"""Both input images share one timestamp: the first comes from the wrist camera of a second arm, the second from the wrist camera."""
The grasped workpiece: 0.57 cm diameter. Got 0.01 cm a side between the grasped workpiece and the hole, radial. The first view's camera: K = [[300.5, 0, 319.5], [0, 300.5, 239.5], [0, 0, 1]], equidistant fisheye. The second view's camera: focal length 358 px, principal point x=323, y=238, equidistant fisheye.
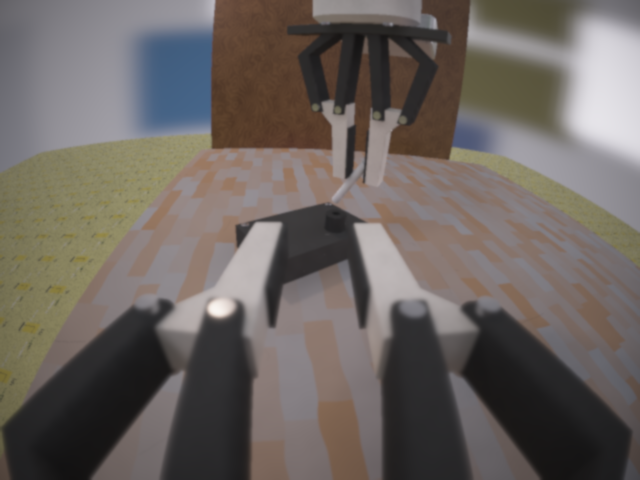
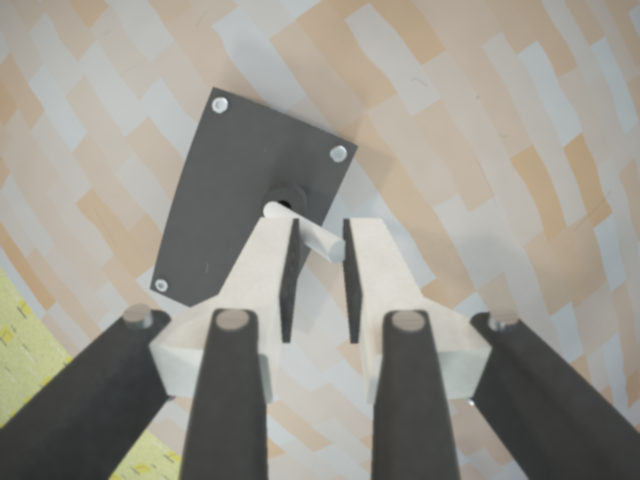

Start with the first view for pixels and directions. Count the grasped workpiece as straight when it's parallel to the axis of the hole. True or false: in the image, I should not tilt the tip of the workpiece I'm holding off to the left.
True
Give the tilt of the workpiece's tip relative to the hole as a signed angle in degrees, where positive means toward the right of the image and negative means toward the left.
-28°
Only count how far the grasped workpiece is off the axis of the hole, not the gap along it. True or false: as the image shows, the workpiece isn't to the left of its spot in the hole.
False
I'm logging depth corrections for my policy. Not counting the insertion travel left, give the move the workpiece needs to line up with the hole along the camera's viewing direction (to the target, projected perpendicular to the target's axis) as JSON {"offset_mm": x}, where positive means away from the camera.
{"offset_mm": -2.4}
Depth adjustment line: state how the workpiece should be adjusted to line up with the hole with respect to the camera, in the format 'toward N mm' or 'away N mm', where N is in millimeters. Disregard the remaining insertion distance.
toward 2.4 mm
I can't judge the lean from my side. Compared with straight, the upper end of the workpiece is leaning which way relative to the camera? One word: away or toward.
toward
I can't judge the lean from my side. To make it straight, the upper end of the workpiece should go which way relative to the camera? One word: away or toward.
away
